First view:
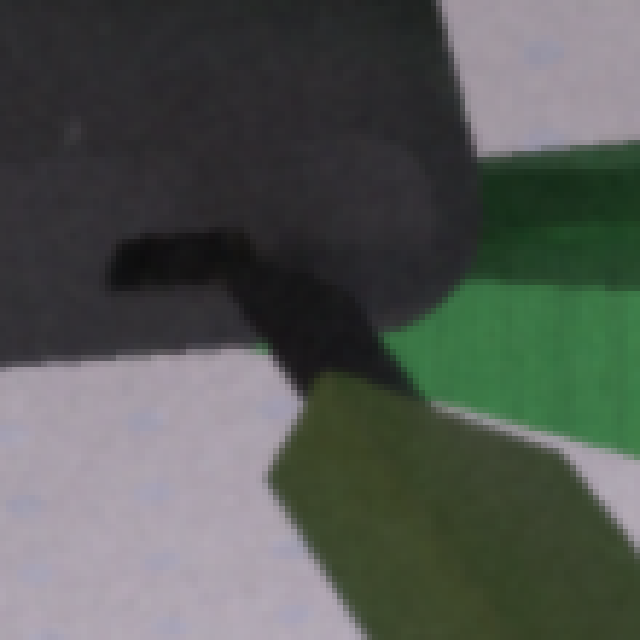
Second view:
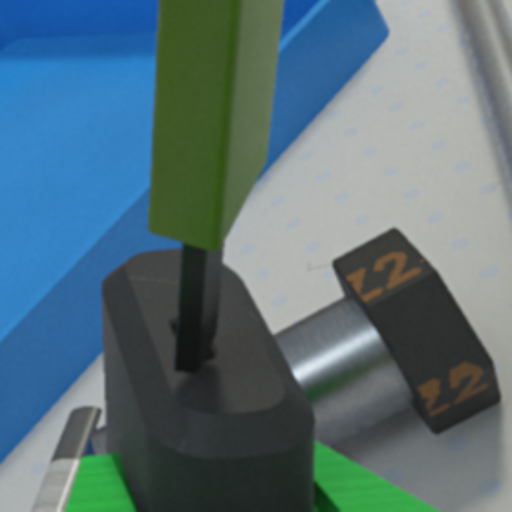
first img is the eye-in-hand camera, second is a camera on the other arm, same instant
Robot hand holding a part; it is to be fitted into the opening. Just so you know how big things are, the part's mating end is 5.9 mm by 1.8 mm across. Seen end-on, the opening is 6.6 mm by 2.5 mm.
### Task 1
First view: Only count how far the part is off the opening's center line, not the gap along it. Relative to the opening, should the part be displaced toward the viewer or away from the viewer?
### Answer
Toward the viewer

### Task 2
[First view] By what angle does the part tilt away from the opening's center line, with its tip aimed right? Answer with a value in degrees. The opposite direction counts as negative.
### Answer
-14

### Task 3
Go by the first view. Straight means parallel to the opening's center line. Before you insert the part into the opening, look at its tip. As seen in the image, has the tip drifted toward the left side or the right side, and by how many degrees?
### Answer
The left side, 14 degrees
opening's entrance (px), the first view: (185,262)
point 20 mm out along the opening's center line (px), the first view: (209,513)
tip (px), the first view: (291,289)
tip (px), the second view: (196,350)

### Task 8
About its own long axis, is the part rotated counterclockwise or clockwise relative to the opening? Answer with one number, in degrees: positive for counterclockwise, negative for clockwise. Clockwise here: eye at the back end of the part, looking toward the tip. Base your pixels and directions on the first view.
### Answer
-32

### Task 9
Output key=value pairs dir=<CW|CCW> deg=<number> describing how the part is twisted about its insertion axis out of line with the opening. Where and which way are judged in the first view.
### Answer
dir=CW deg=32
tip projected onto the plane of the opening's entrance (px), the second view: (196,369)
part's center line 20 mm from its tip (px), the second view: (212,146)
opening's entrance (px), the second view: (193,339)
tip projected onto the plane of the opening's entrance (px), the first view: (288,270)
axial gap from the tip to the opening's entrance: 1.7 mm
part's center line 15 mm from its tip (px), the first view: (411,460)
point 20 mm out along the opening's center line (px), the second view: (192,113)
